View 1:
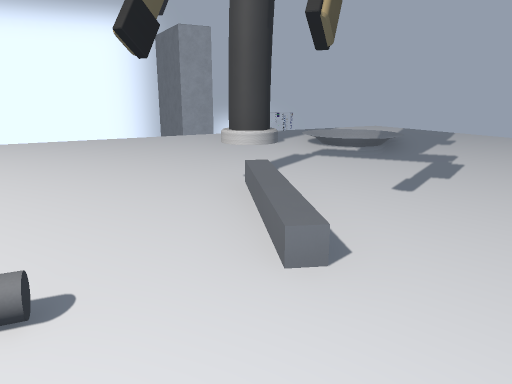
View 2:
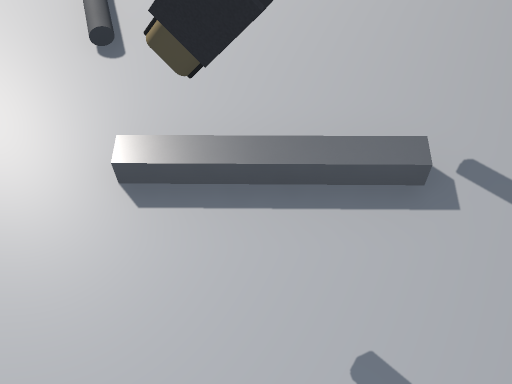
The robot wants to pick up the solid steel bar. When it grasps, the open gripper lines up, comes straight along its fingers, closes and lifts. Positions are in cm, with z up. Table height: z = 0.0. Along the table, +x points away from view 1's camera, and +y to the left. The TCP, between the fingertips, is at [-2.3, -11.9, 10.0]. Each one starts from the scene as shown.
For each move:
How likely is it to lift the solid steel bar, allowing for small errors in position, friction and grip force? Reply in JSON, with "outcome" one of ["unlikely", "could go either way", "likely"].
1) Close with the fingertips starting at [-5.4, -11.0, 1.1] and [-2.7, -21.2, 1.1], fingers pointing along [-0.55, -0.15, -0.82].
{"outcome": "likely"}
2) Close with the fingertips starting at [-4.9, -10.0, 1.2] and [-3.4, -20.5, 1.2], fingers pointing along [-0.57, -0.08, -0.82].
{"outcome": "likely"}
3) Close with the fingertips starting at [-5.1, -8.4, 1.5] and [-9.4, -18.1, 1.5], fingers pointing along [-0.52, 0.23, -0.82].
{"outcome": "could go either way"}
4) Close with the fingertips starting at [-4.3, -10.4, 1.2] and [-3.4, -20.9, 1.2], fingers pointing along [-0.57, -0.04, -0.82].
{"outcome": "likely"}
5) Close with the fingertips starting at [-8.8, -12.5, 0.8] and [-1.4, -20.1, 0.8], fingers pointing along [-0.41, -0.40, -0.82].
{"outcome": "likely"}
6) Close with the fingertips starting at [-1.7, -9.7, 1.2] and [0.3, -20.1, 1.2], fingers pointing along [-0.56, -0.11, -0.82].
{"outcome": "likely"}
